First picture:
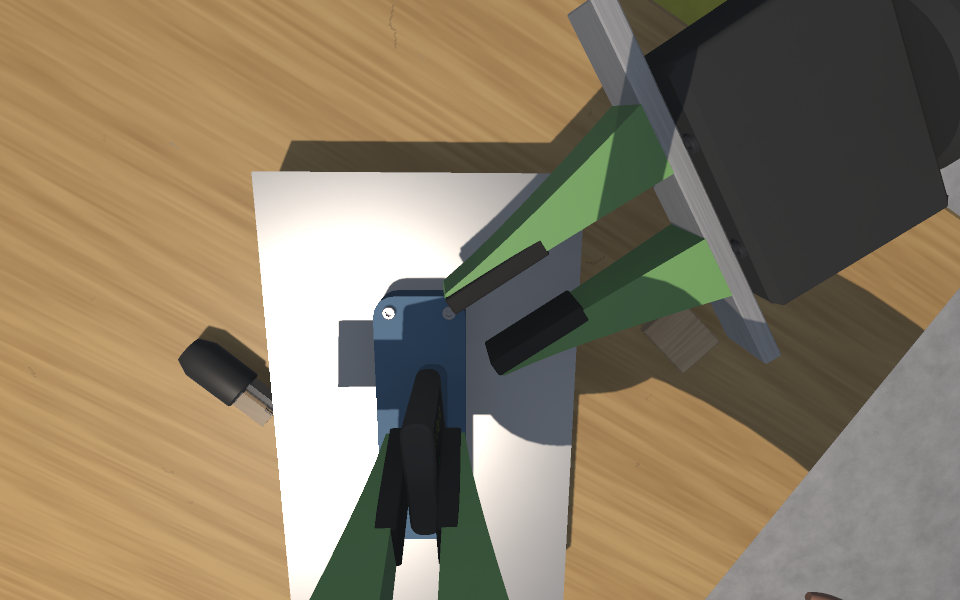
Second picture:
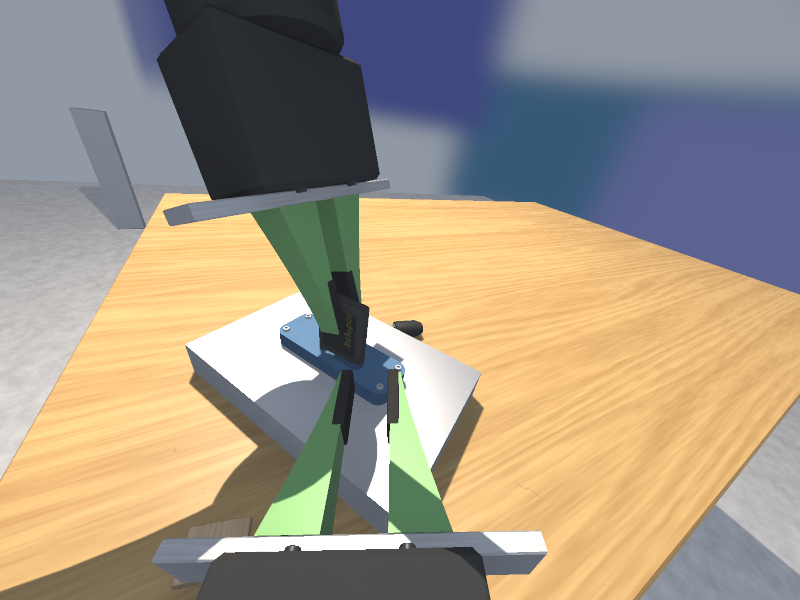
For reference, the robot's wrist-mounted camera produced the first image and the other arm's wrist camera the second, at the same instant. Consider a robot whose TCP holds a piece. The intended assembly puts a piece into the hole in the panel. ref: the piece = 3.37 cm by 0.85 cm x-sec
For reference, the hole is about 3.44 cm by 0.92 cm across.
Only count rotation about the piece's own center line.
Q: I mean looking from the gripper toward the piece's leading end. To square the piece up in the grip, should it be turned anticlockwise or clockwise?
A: clockwise

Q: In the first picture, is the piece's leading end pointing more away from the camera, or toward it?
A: away

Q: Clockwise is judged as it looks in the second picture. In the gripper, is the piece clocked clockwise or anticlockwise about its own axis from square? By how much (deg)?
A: 4.0 deg anticlockwise

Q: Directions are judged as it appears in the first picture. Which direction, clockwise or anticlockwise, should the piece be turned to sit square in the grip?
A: clockwise

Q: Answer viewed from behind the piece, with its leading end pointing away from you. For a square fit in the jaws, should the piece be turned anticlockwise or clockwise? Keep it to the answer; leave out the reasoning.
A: clockwise
